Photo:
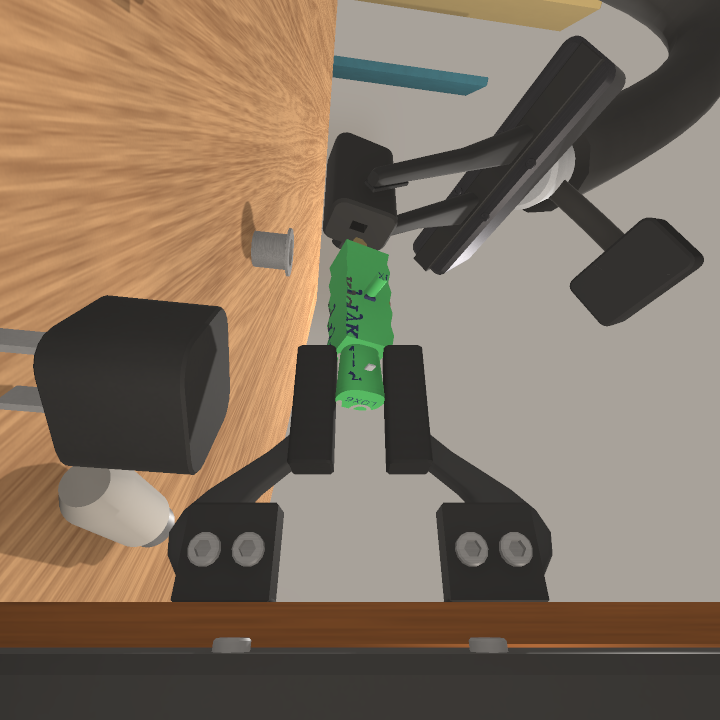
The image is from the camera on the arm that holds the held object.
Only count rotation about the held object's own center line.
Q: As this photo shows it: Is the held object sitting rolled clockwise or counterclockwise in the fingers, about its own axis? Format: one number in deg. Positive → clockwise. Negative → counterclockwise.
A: +26
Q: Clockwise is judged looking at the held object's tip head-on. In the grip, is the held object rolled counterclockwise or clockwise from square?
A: counterclockwise
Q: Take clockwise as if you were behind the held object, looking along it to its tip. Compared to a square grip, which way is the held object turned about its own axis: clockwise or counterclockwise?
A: clockwise
